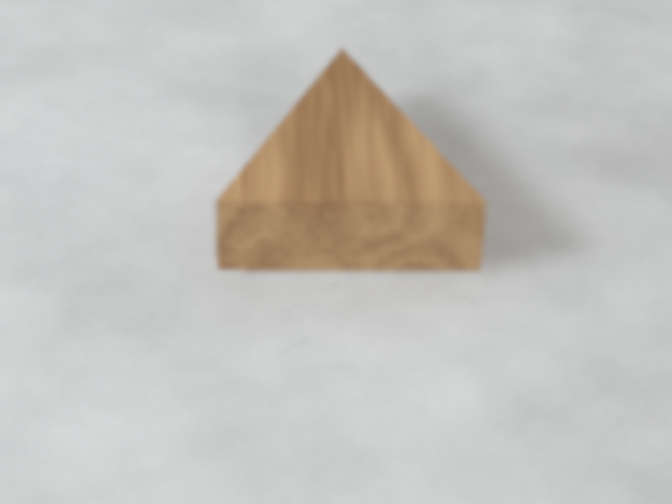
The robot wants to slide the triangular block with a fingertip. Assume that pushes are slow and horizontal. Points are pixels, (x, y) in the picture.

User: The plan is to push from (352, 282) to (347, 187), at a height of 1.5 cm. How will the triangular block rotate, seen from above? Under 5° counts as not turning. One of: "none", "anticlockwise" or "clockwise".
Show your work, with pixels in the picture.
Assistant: In the picture, it goes mostly up.
The center of mass is at (346, 179). Projected to the push's height, it's at (347, 164).
The push's line passes through the center of mass.
Pushing up, through the center of mass, slides it with almost no turn.
Answer: none
